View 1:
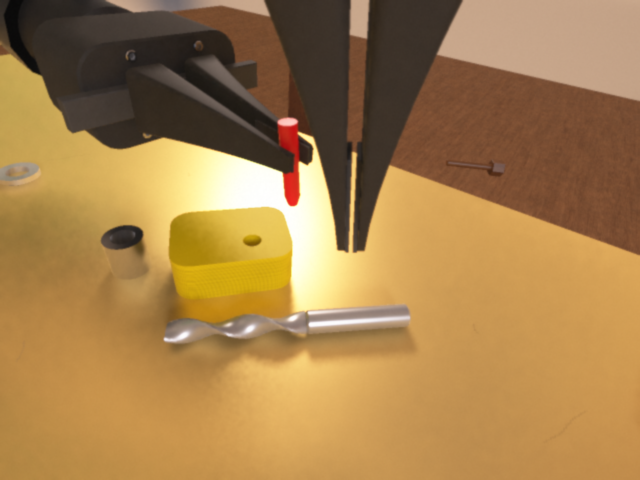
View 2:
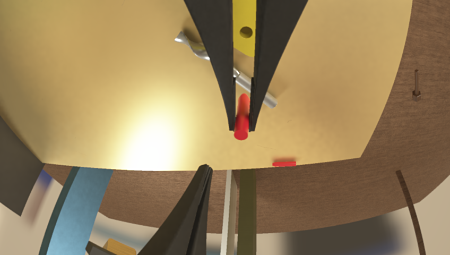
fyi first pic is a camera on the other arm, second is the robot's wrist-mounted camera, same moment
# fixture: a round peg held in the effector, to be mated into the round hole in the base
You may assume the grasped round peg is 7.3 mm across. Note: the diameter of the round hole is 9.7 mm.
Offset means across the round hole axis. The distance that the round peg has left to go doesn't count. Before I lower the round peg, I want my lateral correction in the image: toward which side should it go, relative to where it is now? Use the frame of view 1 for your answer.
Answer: The left.

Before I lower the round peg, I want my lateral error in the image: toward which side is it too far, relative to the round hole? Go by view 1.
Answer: The right.

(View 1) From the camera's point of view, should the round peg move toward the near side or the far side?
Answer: Toward the far side.

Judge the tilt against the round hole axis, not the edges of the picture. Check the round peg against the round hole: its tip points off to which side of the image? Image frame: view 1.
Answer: Right

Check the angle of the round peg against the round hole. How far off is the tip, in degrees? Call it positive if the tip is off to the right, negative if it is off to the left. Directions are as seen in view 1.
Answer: +5°

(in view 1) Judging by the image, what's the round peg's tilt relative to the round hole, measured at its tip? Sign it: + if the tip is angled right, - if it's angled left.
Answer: 5°
